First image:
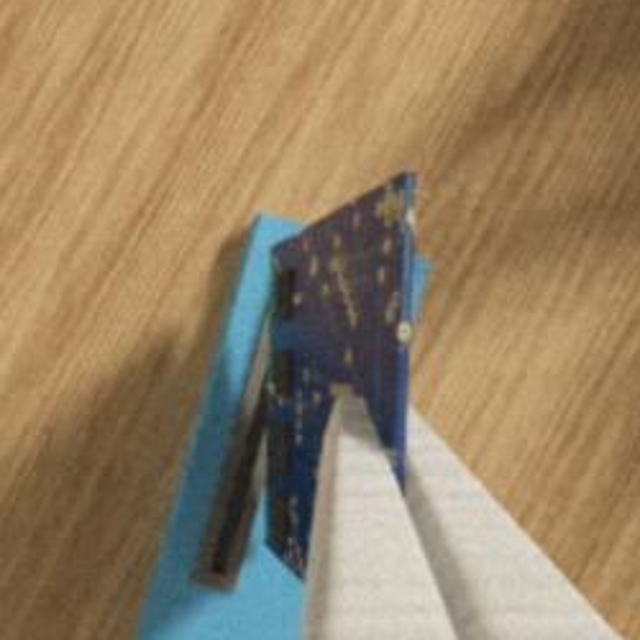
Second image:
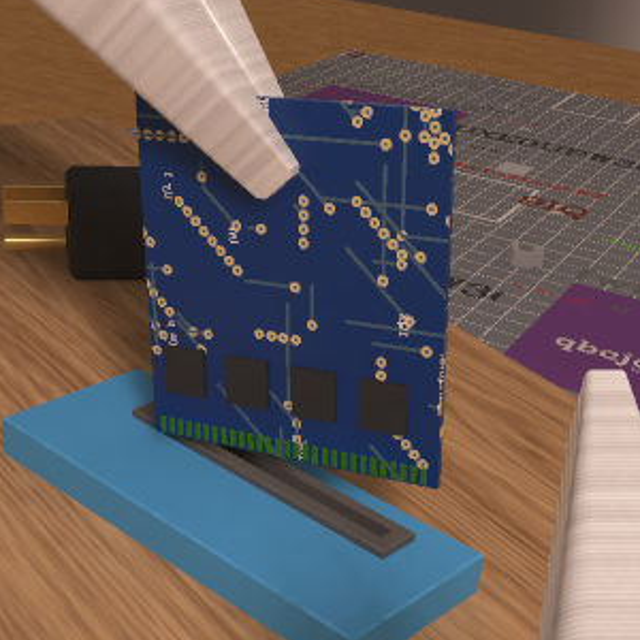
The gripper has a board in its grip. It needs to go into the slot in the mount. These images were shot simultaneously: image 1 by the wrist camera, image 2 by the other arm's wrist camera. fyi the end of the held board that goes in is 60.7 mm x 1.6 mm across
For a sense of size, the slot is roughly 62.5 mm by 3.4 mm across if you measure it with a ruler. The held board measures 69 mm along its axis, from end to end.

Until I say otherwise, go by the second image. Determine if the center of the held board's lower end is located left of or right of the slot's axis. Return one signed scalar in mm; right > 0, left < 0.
5.0
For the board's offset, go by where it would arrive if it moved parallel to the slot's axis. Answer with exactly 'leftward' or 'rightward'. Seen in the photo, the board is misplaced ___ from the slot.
rightward
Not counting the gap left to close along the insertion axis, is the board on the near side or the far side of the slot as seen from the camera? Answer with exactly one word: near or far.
near
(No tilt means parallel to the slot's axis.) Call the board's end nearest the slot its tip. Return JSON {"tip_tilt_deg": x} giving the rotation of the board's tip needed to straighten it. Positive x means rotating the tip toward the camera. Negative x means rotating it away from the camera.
{"tip_tilt_deg": -4}
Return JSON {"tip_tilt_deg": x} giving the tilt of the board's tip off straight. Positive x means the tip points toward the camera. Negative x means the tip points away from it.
{"tip_tilt_deg": 4}
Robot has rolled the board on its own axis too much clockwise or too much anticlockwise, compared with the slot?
anticlockwise
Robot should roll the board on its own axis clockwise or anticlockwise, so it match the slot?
clockwise
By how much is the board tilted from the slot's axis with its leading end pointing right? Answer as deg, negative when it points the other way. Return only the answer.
6
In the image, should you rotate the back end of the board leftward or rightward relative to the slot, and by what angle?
Rightward, 6°
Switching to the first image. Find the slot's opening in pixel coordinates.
x=257, y=429
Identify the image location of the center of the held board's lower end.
x=270, y=398
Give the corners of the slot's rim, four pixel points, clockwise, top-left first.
x=289, y=285, x=304, y=289, x=224, y=576, x=209, y=571
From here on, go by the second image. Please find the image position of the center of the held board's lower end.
x=290, y=457
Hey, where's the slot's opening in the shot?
x=264, y=465
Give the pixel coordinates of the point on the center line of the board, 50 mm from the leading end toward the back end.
x=287, y=206
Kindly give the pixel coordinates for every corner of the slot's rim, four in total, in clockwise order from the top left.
x=153, y=409, x=164, y=404, x=392, y=530, x=381, y=537
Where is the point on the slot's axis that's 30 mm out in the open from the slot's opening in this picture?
x=277, y=329
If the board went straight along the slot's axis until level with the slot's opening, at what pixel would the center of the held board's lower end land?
x=288, y=479
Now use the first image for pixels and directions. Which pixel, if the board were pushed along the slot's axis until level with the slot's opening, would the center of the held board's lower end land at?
x=265, y=400
